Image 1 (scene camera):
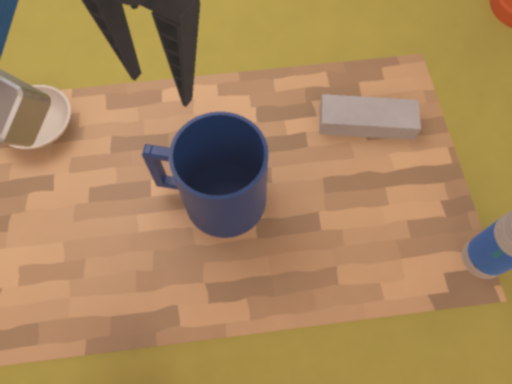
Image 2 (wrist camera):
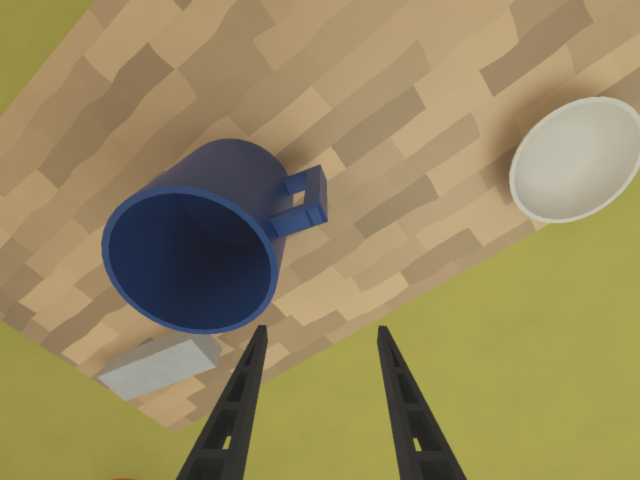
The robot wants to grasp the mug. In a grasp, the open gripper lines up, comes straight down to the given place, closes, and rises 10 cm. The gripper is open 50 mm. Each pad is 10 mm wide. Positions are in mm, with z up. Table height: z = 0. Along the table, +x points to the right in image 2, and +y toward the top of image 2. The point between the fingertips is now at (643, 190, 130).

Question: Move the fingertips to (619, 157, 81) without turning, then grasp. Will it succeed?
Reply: No.
